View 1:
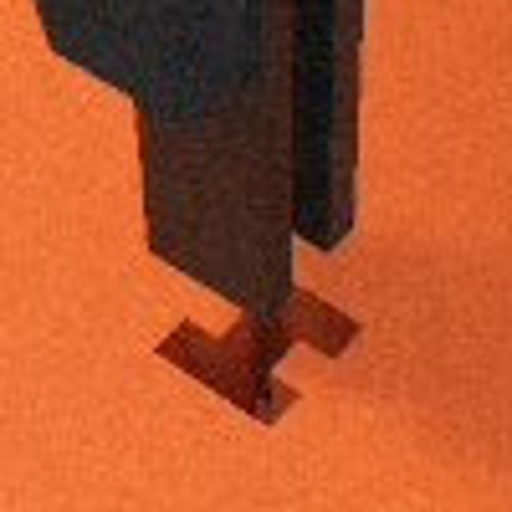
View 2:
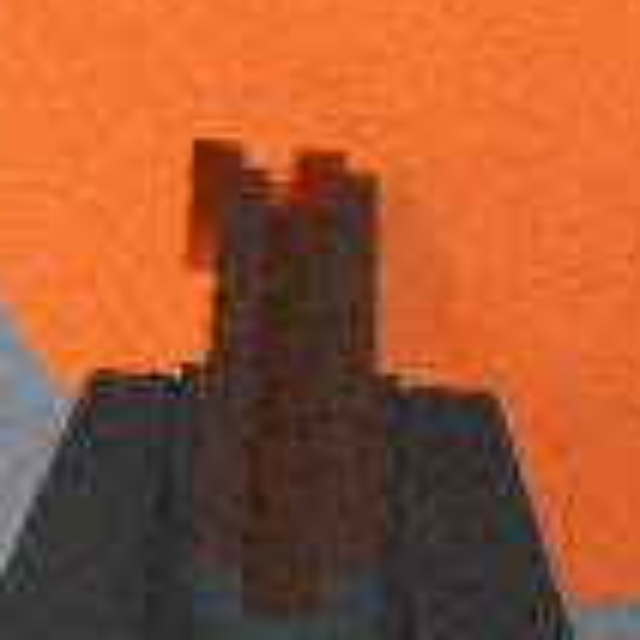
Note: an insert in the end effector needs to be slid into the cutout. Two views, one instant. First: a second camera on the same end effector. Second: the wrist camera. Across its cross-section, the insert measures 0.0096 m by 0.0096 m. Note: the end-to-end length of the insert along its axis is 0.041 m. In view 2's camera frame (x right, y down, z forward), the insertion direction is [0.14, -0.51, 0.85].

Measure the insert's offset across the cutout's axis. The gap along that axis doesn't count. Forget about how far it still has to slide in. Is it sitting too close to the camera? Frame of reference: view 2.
Yes

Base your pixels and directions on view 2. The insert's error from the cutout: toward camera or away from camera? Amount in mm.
Toward camera, 2.3 mm.
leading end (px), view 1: [251, 239]
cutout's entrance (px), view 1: [258, 338]
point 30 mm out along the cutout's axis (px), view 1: [237, 12]
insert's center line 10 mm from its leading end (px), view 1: [248, 133]
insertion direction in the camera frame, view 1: [0.06, 0.42, 0.91]
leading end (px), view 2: [298, 234]
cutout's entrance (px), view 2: [264, 211]
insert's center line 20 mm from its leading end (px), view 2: [289, 414]
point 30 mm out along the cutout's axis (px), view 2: [233, 473]
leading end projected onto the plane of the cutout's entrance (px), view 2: [302, 185]
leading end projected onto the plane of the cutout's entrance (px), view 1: [255, 299]

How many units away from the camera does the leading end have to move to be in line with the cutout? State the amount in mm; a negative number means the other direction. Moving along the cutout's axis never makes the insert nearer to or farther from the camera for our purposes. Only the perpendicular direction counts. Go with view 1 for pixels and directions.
-3.3

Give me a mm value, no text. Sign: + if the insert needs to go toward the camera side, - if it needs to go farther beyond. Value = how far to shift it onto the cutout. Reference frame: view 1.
3.3
